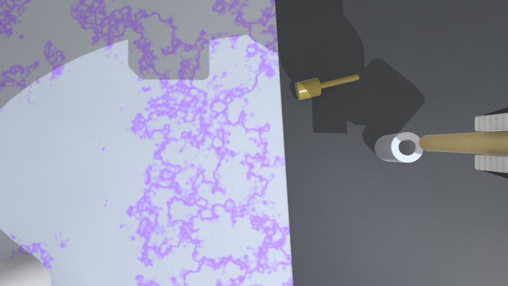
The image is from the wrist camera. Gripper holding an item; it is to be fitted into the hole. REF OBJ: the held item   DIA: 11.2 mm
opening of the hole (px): x=407, y=147
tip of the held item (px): x=427, y=142
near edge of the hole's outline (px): x=398, y=147
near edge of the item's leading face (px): x=419, y=143
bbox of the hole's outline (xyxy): [398, 139, 415, 155]
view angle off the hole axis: 27.8°
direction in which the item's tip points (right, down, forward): [0.11, 0.00, 0.99]
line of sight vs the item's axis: 31.0°
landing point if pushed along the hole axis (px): x=424, y=143
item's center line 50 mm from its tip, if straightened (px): x=496, y=137

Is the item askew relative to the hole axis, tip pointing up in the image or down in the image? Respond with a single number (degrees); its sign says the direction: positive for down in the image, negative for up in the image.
-2.8

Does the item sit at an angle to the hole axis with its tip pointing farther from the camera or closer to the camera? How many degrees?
farther, 0.4°

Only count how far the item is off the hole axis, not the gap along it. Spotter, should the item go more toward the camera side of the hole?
Yes

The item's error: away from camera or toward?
Away from the camera.
